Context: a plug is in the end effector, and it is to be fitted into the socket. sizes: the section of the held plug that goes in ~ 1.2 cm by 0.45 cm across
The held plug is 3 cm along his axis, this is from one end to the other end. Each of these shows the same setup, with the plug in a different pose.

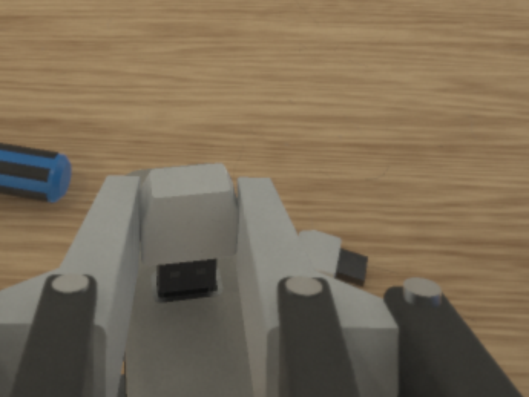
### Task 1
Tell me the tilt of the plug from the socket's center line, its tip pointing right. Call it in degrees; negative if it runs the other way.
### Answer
0

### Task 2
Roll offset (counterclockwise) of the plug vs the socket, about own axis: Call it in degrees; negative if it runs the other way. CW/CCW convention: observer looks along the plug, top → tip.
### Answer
0

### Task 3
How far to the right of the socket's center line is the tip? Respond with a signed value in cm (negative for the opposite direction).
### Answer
0.0

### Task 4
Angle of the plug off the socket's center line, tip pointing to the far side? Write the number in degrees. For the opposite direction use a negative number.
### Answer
0

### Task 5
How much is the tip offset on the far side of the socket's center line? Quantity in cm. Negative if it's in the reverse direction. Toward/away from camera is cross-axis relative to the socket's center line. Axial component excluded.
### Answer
0.0

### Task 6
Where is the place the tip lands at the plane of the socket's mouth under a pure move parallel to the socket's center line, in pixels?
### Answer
x=185, y=284

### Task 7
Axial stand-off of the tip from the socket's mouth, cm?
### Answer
0.1 cm

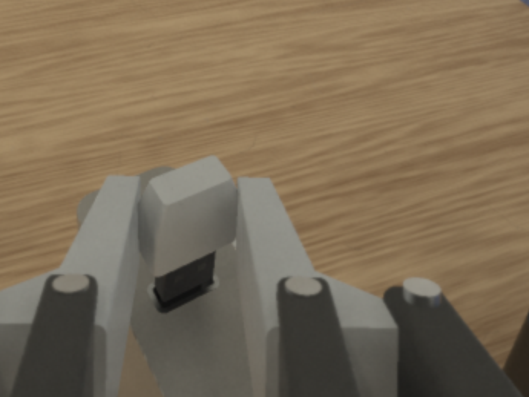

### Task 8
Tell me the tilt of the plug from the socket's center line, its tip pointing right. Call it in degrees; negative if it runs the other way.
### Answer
0

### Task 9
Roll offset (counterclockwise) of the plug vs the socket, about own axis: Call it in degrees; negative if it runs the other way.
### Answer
0

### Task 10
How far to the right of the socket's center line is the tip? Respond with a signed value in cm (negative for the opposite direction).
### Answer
0.0

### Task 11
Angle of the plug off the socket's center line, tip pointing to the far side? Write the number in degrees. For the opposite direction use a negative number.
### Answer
0

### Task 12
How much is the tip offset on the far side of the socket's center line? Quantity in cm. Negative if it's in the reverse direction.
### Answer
0.0

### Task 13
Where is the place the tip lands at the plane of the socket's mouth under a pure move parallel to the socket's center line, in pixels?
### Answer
x=183, y=287

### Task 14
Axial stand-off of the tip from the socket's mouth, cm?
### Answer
0.2 cm

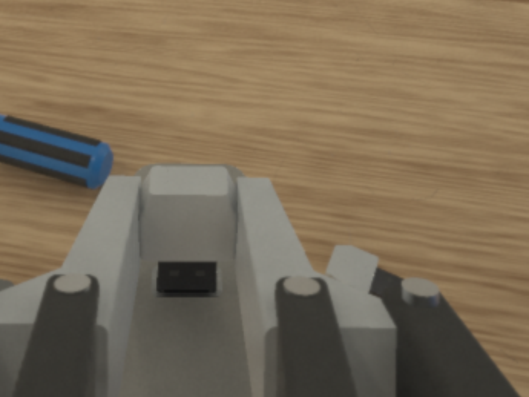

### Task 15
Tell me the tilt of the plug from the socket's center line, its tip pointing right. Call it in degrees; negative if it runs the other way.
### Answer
0

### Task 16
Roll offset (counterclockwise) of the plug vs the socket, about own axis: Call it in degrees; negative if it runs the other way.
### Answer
0

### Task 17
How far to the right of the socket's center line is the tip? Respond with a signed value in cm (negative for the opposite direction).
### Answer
0.0

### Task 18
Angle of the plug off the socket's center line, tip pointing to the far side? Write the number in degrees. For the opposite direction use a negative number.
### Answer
0

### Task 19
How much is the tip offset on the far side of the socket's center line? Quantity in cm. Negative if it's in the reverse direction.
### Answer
0.0

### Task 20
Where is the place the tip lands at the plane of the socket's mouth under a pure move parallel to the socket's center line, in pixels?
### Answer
x=186, y=281

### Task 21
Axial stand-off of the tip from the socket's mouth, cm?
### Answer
0.0 cm

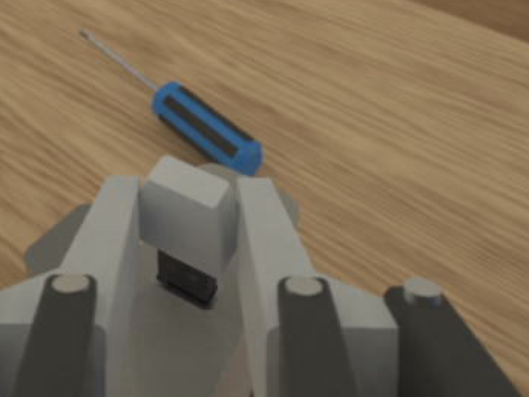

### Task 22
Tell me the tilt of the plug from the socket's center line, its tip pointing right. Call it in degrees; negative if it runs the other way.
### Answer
0

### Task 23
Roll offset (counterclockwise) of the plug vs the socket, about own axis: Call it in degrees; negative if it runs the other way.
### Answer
0

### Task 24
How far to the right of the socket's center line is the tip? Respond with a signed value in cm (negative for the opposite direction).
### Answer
0.0

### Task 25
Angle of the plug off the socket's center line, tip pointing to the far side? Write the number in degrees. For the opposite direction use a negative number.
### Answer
0

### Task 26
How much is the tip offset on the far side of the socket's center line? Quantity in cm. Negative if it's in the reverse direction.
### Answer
0.0

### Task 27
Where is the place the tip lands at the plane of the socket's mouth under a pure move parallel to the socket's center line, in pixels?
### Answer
x=186, y=281

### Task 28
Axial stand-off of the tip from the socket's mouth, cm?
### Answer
0.0 cm

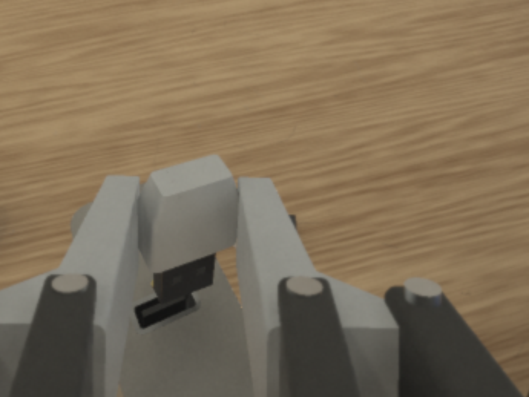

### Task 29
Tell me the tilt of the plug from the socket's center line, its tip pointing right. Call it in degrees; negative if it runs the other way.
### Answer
-5

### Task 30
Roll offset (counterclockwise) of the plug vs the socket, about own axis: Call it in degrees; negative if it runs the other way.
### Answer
2

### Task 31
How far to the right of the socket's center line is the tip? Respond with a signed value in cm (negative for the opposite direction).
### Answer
0.4

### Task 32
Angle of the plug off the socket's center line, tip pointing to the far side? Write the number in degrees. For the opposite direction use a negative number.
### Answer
-7

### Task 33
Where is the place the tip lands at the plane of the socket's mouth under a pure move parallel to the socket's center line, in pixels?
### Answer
x=183, y=304

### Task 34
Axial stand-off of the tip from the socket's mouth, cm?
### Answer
0.7 cm

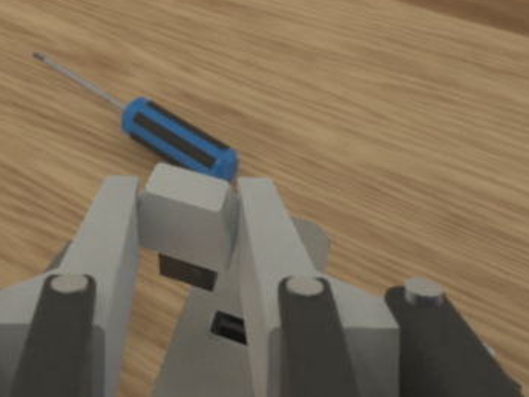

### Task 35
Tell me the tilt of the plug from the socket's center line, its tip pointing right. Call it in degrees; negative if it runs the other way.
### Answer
1

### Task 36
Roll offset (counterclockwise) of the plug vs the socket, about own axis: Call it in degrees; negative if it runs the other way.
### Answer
1

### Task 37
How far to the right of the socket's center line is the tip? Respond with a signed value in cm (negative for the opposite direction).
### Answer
-1.2

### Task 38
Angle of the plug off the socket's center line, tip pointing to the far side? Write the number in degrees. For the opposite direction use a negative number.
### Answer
4

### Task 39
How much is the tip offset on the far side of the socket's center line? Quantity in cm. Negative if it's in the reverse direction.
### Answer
0.4

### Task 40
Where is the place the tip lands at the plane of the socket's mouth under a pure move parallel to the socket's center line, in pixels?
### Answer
x=188, y=306

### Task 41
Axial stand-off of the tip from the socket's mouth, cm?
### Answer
1.2 cm

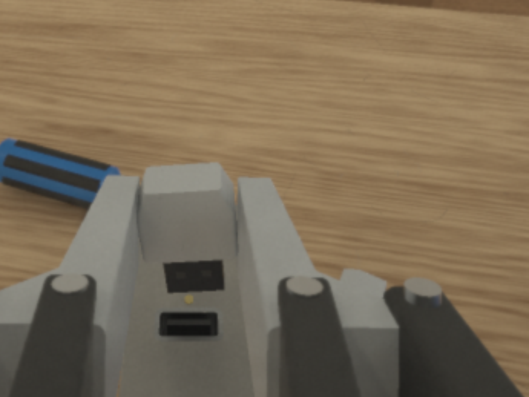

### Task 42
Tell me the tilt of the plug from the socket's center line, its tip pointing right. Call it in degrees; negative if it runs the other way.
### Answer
5

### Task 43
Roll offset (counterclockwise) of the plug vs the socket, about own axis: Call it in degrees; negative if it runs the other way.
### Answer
0

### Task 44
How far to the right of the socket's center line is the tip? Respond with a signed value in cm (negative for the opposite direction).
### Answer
0.2

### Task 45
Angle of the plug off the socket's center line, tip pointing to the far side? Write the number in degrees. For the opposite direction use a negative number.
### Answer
-2

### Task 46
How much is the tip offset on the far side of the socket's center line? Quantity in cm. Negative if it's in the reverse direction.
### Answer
0.2

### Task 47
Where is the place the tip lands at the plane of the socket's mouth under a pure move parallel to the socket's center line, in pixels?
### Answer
x=196, y=315

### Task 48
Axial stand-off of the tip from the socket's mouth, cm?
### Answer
1.1 cm
